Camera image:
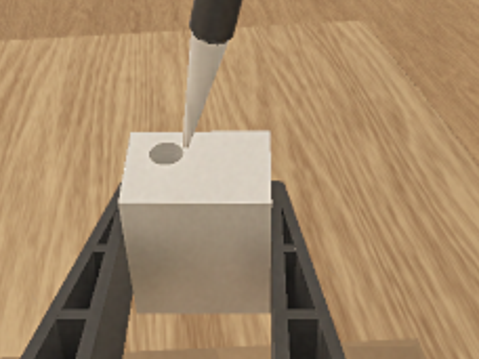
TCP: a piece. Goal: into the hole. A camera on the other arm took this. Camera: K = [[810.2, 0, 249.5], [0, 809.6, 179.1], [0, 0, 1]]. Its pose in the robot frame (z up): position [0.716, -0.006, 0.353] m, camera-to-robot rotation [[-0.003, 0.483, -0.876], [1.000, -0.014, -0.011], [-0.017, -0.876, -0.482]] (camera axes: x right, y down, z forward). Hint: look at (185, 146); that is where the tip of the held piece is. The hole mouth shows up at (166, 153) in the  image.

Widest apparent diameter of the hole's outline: 34 px
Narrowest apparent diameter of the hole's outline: 23 px
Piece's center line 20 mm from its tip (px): (204, 59)
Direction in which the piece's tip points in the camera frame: [-0.22, 0.76, 0.61]
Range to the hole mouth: 17.5 cm
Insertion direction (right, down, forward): [0.01, 0.73, 0.69]
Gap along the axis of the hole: 10.6 mm
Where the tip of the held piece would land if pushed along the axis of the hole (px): (188, 184)
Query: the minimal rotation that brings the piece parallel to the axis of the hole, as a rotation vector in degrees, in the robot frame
[13, 5, -3]
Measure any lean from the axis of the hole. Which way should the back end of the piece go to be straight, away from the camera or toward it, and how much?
Toward the camera, 3.1 degrees.
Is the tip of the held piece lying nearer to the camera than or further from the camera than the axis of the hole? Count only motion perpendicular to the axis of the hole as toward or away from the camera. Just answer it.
Nearer
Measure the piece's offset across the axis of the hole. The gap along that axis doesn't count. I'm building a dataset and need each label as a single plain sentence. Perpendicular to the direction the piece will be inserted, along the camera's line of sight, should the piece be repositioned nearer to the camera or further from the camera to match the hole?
It should be repositioned further from the camera.
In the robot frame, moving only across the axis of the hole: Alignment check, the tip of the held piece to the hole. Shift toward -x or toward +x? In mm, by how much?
9.4 mm -x
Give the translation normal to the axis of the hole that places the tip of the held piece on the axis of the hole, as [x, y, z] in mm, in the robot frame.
[-9.4, -5.3, 2.5]
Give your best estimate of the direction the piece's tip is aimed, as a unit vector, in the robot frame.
[-0.16, -0.24, -0.96]
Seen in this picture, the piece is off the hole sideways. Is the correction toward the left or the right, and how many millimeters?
Toward the left, 4.0 mm
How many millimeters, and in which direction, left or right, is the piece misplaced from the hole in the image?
4.0 mm, right
